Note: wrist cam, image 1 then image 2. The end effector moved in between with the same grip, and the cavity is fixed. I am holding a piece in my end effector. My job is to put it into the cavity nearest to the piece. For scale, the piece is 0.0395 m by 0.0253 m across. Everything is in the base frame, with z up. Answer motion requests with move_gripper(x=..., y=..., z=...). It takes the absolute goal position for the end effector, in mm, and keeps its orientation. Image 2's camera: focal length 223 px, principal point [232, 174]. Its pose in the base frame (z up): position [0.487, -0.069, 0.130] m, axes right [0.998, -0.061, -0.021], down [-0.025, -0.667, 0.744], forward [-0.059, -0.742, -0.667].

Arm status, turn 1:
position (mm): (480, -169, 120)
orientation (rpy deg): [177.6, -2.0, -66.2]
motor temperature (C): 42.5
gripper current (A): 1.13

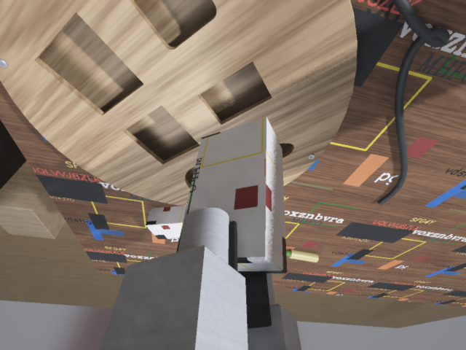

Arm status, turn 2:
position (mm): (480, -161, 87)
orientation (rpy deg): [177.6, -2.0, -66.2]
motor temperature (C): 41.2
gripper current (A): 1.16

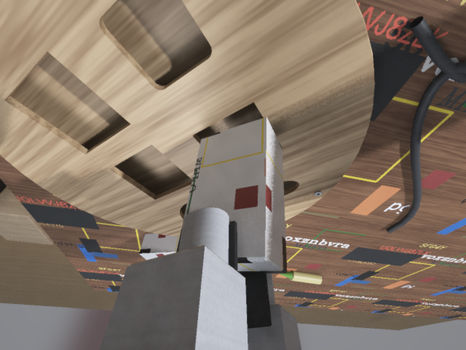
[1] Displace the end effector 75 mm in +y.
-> move_gripper(x=480, y=-86, z=87)
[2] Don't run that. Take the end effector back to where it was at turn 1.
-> move_gripper(x=480, y=-169, z=120)
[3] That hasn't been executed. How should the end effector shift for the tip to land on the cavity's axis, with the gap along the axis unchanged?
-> move_gripper(x=475, y=-162, z=87)
